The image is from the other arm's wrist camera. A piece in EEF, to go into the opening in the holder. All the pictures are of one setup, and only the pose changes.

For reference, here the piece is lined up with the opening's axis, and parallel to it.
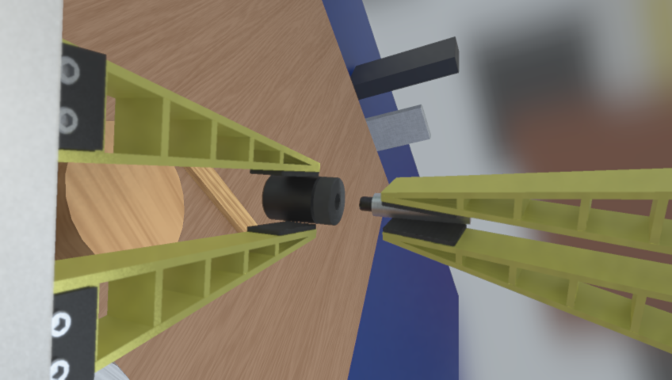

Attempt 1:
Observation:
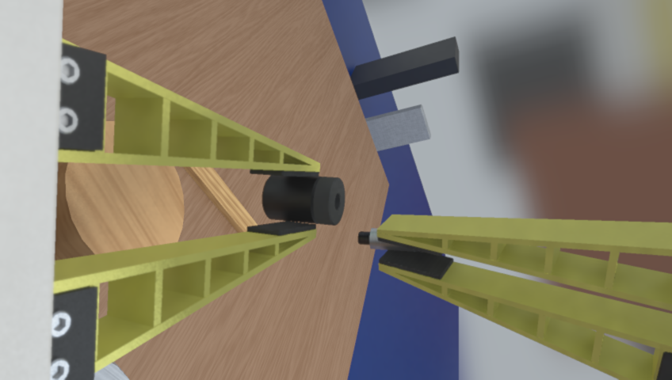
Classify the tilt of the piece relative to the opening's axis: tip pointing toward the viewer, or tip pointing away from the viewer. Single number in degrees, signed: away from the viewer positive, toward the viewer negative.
-5

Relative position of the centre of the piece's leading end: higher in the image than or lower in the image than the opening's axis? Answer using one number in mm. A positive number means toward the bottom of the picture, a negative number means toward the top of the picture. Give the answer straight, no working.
+12.2

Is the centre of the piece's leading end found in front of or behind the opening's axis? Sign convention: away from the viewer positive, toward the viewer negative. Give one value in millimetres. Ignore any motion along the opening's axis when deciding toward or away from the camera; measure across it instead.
+19.0

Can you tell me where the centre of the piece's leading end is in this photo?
(358, 237)

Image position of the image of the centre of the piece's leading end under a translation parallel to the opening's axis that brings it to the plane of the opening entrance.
(350, 236)

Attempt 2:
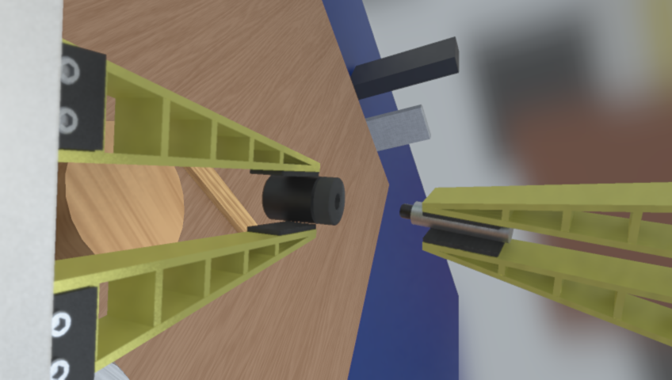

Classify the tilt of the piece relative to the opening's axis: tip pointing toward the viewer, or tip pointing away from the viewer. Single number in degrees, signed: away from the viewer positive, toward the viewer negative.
+10

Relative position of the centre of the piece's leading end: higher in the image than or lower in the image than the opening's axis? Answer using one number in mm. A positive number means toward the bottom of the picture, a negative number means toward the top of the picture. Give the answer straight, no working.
+1.2

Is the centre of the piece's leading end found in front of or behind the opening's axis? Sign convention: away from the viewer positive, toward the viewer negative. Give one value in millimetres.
+6.0

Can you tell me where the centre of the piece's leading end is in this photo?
(402, 210)

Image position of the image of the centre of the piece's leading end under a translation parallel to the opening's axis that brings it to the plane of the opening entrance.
(343, 205)
